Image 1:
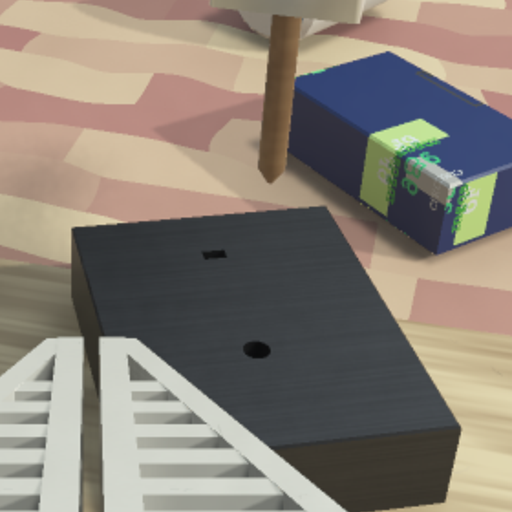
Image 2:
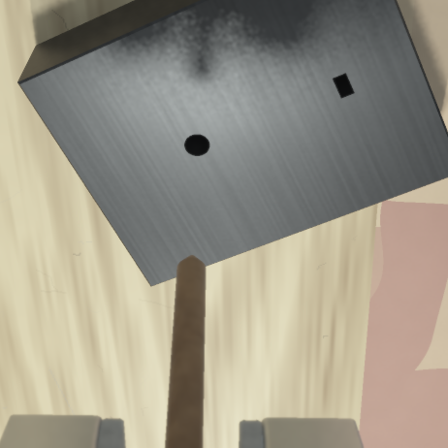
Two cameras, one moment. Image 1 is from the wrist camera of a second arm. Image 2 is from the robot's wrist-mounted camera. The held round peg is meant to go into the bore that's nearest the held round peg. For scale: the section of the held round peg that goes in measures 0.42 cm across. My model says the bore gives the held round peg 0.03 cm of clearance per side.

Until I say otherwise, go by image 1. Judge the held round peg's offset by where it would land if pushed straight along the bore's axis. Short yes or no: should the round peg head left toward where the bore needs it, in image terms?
No
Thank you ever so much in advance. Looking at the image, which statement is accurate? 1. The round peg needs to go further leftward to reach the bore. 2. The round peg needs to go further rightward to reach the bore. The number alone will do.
2
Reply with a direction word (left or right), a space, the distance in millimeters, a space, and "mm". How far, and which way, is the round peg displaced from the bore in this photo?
left 0.7 mm
